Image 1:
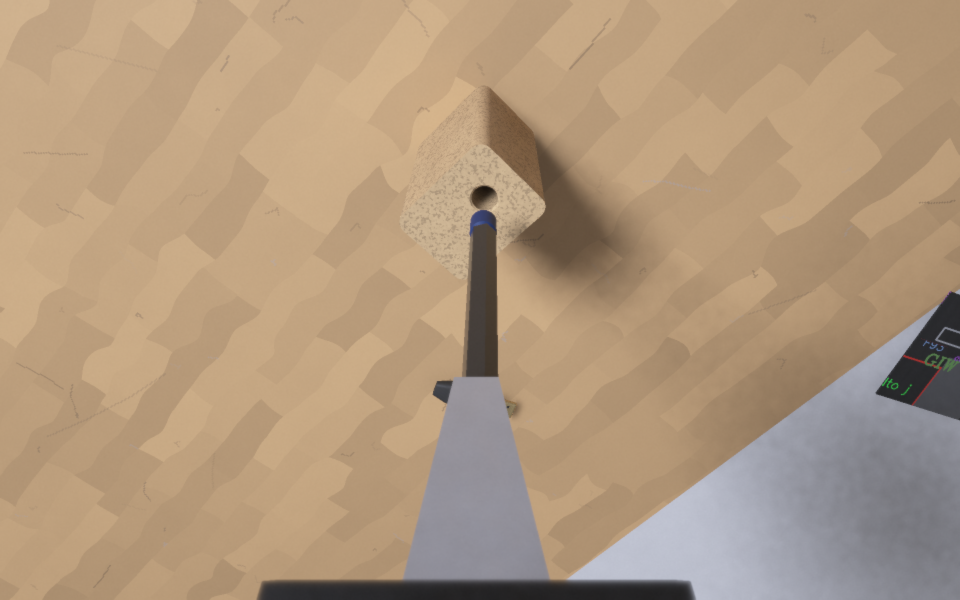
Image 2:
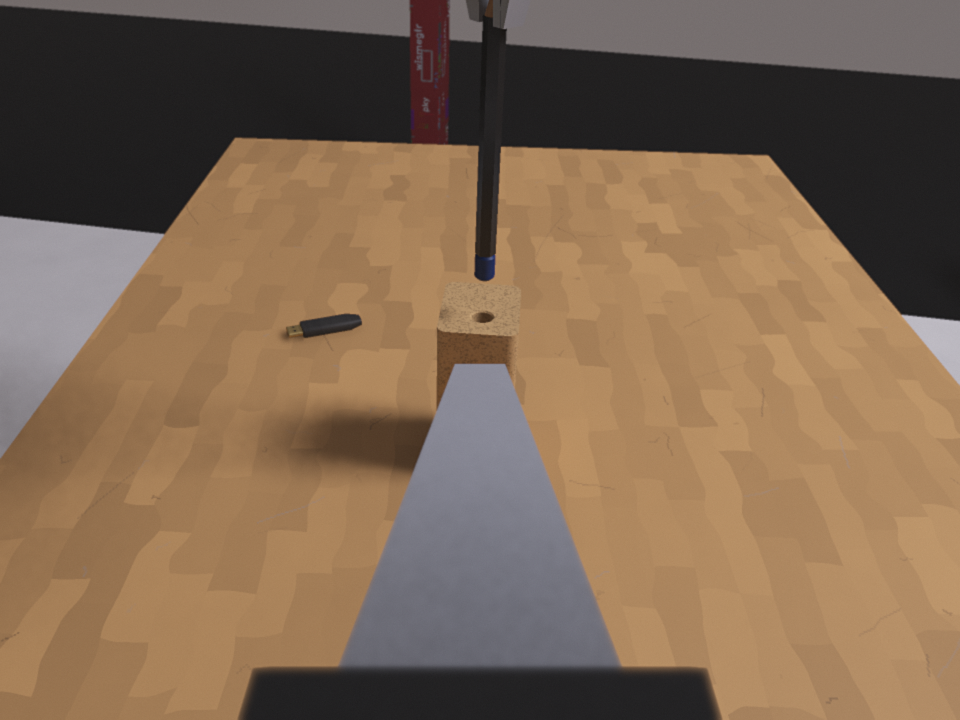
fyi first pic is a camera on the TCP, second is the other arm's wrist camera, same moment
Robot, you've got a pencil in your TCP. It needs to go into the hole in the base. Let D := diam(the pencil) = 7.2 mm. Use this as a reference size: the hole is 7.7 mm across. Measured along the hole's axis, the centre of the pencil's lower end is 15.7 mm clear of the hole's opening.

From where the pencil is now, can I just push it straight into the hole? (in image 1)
Yes. It's lined up and straight, so push it straight in.
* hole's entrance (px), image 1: (484, 199)
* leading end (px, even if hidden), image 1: (483, 220)
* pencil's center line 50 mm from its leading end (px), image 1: (481, 313)
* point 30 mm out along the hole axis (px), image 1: (483, 242)
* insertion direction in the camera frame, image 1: [0.02, -0.48, 0.88]
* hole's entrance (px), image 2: (482, 316)
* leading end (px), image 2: (484, 277)
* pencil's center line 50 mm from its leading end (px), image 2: (490, 137)
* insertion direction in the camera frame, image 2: [-0.03, 0.83, 0.56]
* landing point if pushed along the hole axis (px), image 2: (482, 316)
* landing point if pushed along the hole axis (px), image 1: (484, 198)
